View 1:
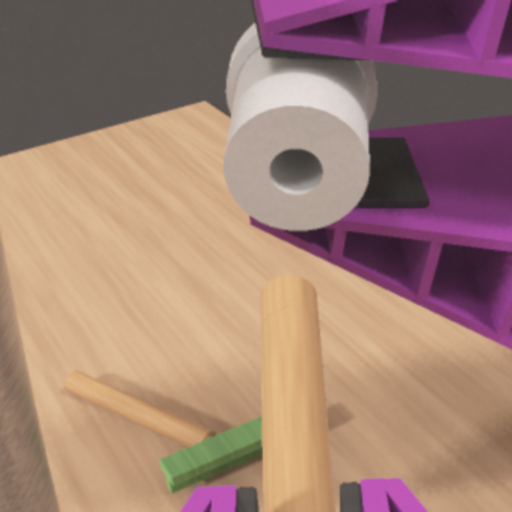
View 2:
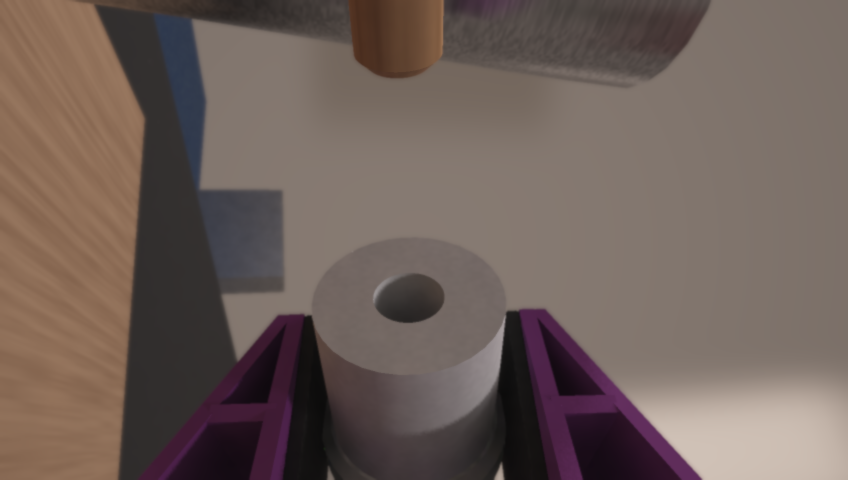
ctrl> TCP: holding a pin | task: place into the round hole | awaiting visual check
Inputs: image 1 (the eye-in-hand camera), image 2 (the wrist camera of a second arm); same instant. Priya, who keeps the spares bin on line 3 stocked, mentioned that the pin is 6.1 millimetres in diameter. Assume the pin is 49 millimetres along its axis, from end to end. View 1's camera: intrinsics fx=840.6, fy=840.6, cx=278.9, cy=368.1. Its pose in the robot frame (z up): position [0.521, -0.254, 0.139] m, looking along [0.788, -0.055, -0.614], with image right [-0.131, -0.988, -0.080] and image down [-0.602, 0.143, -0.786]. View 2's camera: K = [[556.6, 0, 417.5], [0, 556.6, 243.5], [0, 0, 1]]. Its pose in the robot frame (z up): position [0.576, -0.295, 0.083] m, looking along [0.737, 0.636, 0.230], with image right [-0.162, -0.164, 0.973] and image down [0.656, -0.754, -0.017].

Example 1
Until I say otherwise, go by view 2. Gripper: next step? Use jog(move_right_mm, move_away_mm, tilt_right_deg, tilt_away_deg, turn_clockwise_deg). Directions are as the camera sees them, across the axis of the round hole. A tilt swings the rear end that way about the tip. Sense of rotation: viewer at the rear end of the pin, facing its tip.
jog(0.0, 0.0, 0, 5, 0)
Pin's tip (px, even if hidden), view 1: (288, 291)
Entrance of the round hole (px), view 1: (296, 172)
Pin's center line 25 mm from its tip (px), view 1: (297, 484)
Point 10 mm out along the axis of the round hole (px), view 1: (292, 220)
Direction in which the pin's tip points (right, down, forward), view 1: [-0.03, -0.73, 0.68]
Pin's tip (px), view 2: (398, 64)
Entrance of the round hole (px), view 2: (408, 296)
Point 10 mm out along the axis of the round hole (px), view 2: (405, 209)
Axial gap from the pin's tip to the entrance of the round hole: 22.3 mm
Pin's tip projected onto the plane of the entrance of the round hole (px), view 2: (408, 297)
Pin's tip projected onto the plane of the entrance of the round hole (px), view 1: (296, 172)
